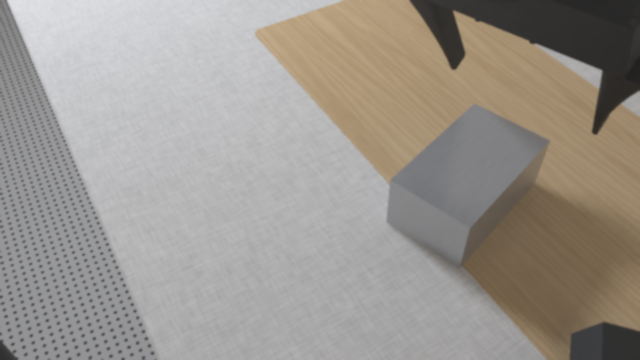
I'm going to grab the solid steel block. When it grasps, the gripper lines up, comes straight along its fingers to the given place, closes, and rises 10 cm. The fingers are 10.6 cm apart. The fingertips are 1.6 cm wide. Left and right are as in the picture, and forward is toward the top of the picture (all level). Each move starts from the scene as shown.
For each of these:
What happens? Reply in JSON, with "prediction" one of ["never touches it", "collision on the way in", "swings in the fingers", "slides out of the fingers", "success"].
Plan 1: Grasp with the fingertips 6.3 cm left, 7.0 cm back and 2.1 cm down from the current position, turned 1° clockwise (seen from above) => {"prediction": "slides out of the fingers"}
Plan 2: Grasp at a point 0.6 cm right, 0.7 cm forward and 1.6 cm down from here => {"prediction": "never touches it"}
